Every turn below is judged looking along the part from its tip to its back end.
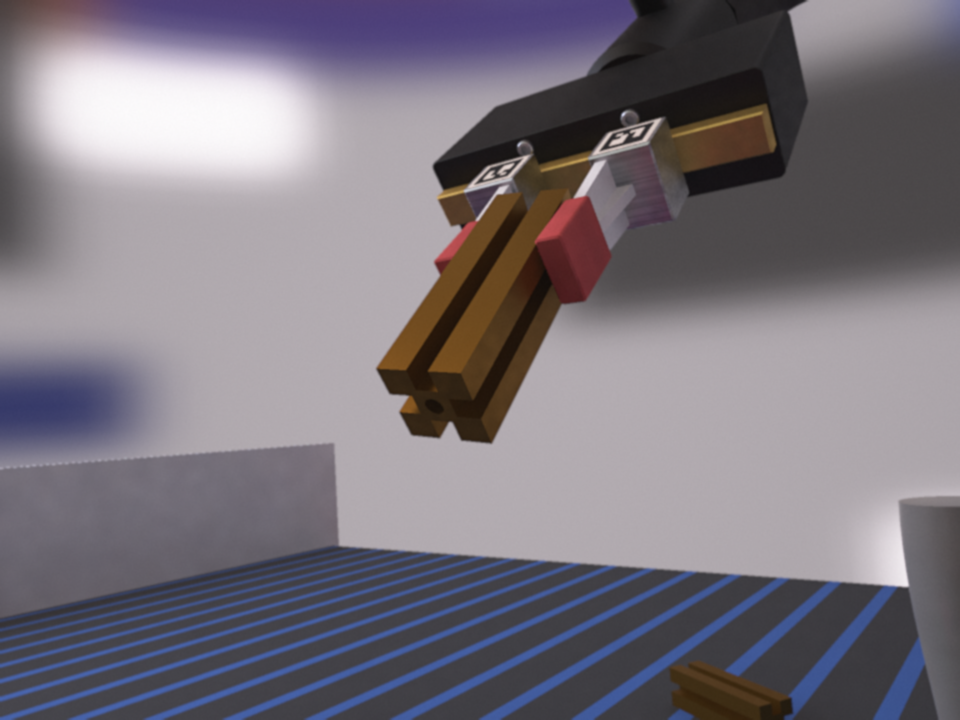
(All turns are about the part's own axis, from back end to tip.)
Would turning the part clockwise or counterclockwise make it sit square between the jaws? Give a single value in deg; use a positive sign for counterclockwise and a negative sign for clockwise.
+9
